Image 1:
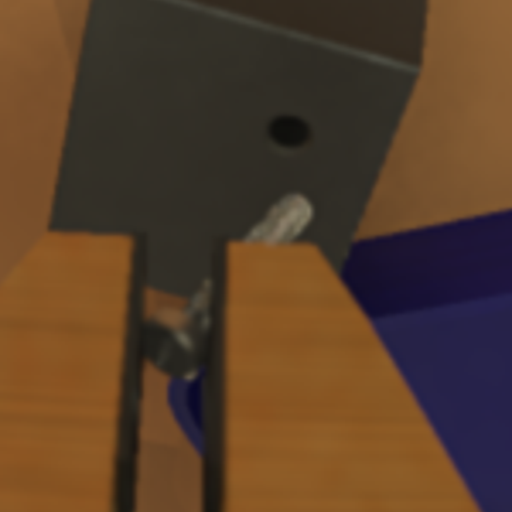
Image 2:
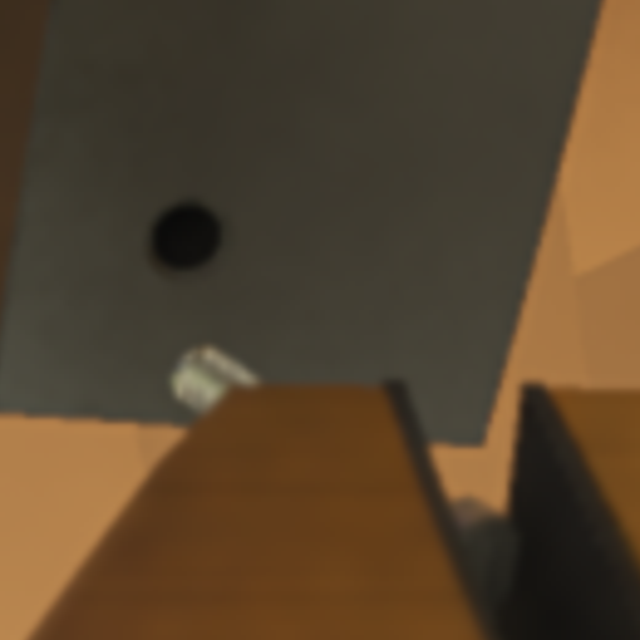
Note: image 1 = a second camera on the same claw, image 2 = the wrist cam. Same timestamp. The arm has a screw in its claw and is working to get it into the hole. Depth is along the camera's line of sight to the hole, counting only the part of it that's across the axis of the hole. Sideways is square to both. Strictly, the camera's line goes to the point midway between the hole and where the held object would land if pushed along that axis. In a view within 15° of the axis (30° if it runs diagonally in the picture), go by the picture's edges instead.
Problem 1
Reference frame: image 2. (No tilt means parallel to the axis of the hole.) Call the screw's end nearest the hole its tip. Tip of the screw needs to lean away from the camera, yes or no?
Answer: Yes

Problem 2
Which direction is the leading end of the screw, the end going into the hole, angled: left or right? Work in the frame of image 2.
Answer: left

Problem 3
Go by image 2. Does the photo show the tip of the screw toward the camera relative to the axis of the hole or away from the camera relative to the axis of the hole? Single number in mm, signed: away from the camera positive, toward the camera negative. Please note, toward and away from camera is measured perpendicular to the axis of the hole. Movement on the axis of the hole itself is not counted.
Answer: 1
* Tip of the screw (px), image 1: [297, 206]
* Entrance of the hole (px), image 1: [287, 135]
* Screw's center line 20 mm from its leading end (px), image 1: [175, 342]
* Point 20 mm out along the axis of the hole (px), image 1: [254, 280]
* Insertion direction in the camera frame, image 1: [0.17, -0.58, 0.80]
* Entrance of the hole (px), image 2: [189, 241]
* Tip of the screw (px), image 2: [196, 372]
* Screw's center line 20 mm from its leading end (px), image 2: [458, 562]
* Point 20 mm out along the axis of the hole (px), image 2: [289, 400]
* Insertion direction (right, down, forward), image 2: [-0.17, -0.50, 0.85]
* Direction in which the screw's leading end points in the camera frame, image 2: [-0.51, -0.47, 0.72]
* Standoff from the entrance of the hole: 12 mm
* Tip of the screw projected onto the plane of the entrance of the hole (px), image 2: [145, 278]
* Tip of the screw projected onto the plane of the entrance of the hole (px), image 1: [315, 122]
